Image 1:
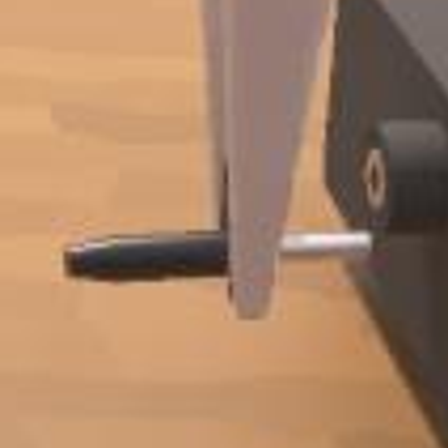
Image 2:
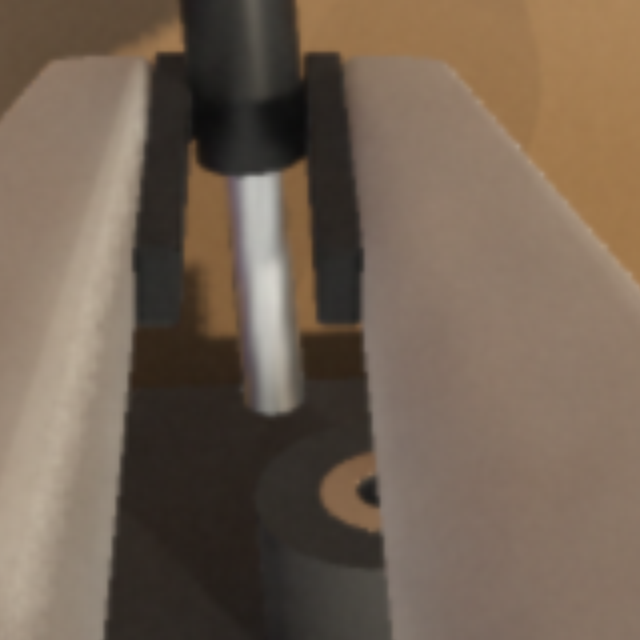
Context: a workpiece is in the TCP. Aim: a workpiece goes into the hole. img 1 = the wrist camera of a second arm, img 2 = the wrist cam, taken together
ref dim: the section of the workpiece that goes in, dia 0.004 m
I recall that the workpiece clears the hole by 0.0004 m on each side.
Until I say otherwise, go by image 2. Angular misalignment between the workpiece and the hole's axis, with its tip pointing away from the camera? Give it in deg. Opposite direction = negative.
0
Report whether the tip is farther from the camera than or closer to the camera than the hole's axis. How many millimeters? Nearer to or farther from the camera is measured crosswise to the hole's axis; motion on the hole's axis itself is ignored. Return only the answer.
7.6 mm farther
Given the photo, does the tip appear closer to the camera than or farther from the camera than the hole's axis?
Farther
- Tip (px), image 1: [371, 245]
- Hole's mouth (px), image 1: [375, 179]
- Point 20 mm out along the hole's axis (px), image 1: [250, 185]
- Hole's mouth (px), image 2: [394, 489]
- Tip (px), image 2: [275, 405]
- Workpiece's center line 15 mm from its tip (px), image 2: [255, 197]
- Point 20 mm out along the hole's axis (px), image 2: [377, 196]
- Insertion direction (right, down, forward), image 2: [0.08, 0.93, 0.37]
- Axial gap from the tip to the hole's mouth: 2.2 mm
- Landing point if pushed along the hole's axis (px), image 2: [277, 434]
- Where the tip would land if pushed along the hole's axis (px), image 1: [384, 244]
